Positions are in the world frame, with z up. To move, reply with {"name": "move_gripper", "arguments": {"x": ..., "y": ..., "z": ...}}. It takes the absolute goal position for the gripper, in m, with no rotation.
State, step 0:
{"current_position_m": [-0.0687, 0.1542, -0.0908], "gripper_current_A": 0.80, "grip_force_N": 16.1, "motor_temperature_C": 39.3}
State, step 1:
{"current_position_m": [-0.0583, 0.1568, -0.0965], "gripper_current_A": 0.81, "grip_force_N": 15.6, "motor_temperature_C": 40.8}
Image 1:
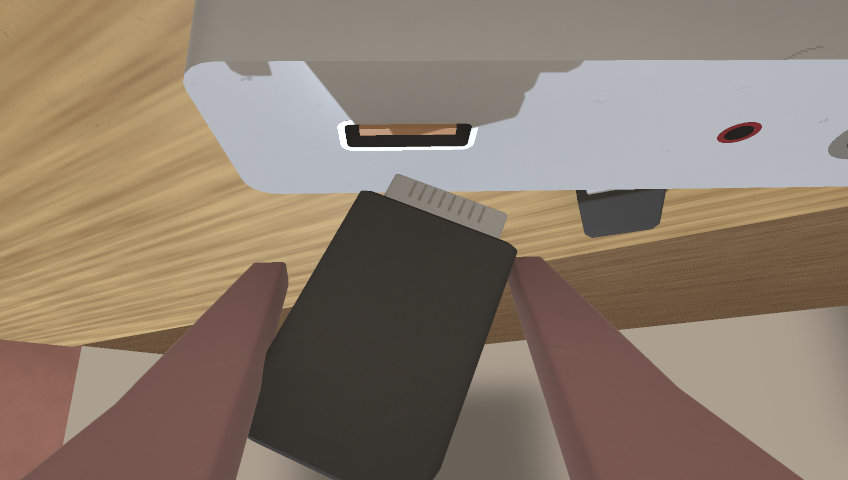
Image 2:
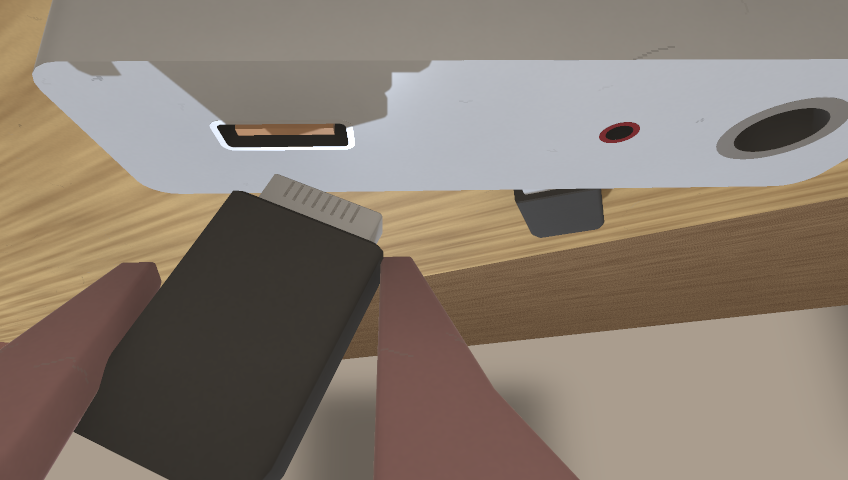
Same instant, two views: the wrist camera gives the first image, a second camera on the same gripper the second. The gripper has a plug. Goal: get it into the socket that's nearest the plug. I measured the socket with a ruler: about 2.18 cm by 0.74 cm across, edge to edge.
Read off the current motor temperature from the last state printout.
40.8 C
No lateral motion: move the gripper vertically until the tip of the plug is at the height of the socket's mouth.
{"name": "move_gripper", "arguments": {"x": -0.0583, "y": 0.1568, "z": -0.1069}}
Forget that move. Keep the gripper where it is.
{"name": "move_gripper", "arguments": {"x": -0.0583, "y": 0.1568, "z": -0.0965}}
